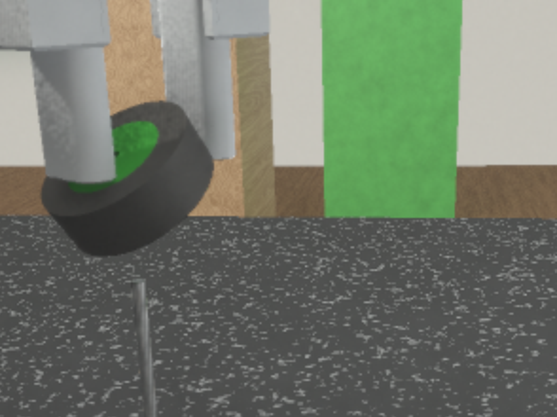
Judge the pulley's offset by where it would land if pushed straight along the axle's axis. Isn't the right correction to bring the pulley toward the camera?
Yes

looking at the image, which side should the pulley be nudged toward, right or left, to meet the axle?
left

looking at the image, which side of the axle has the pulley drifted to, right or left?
right

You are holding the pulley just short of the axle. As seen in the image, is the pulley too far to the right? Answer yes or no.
Yes

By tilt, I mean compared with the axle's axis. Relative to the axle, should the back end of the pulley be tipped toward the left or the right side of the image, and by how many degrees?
Toward the right side, 27.3 degrees

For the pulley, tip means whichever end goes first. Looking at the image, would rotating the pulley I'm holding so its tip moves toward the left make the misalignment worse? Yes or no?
No

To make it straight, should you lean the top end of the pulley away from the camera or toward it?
away

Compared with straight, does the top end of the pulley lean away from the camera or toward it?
toward
